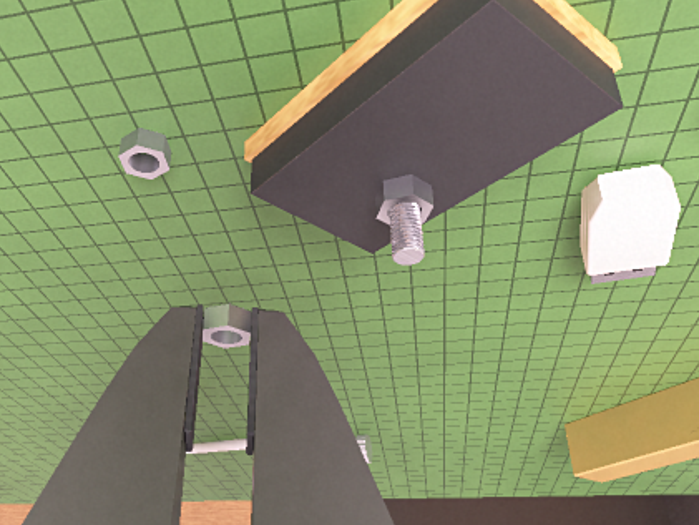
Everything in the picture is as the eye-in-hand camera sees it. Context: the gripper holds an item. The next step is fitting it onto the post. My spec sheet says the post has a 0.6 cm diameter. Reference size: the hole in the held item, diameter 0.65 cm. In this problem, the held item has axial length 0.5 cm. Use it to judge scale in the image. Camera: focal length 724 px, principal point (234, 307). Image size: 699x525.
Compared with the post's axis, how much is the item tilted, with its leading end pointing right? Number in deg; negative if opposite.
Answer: 0.9
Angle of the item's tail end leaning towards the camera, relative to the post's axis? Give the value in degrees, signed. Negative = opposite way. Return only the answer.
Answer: -1.7
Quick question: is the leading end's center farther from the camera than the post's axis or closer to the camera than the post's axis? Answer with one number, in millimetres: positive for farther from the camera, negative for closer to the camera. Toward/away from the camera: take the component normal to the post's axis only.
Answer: 14.4
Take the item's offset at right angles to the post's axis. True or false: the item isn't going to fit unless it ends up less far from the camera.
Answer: True
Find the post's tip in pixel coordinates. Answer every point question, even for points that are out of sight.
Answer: (408, 257)
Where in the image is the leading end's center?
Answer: (227, 314)
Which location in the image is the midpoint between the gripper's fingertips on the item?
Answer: (227, 317)
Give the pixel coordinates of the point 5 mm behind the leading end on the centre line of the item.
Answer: (226, 336)
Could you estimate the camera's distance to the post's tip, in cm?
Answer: 13.9 cm
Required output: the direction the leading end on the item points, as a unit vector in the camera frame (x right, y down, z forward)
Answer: [0.06, -0.89, 0.46]
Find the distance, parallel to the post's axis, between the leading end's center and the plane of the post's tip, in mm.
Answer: 4.2 mm
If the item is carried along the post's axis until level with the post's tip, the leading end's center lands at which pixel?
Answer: (228, 297)
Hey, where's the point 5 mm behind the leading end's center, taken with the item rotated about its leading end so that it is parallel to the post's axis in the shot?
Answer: (226, 336)
